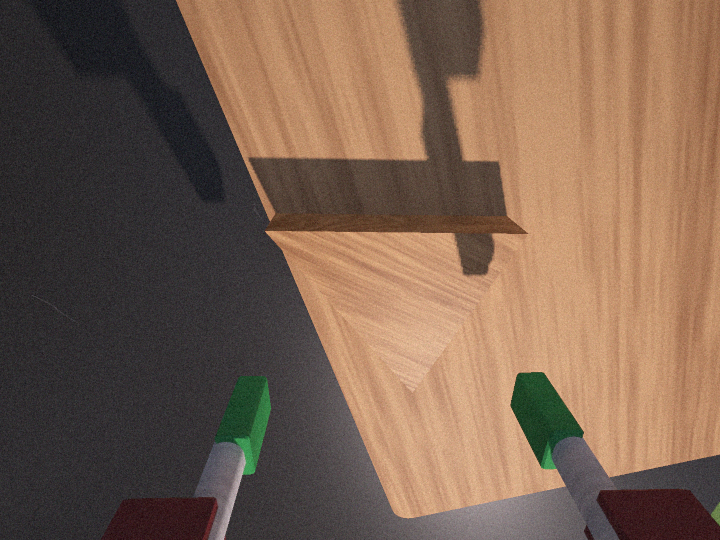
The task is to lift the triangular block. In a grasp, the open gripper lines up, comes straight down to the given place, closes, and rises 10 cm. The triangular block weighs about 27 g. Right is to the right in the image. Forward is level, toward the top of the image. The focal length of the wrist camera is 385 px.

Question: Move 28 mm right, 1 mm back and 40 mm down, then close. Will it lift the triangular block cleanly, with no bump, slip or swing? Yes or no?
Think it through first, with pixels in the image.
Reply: Open fingertips: (366, 316) and (545, 314)
Their height above the table: 5 mm
Way in: a finger hits the triangular block at (366, 323).
Answer: No
